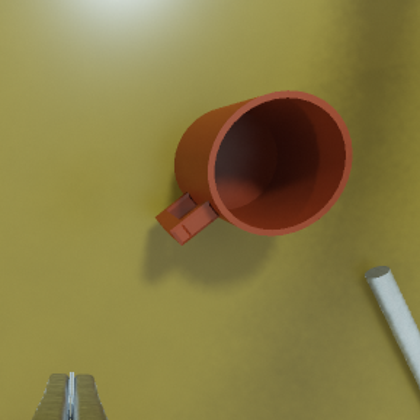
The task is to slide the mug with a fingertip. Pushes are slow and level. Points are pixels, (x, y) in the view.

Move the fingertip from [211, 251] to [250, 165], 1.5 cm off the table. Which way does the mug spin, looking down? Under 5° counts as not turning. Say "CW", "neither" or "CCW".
CCW
